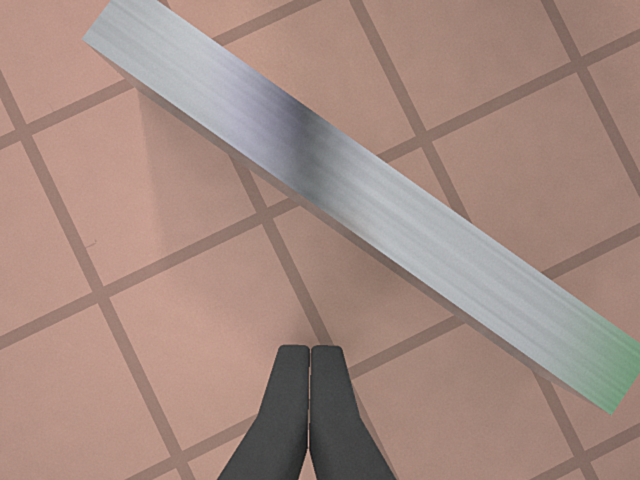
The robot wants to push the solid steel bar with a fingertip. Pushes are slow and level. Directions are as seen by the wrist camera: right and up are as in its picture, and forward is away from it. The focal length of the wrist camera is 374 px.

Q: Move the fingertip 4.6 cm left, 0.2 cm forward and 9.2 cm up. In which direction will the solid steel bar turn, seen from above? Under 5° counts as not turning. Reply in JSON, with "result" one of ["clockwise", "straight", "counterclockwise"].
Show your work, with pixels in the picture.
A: The push goes from (310, 363) to (155, 49).
In the picture, it goes mostly up.
The center of mass is at (360, 203). Projected to the push's height, it's at (357, 206).
The push's line passes left of the center of mass.
Pushing up, left of the center of mass, turns it clockwise.
Answer: {"result": "clockwise"}

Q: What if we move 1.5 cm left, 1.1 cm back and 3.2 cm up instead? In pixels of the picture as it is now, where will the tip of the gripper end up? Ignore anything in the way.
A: (252, 256)

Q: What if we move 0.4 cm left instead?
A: (297, 363)
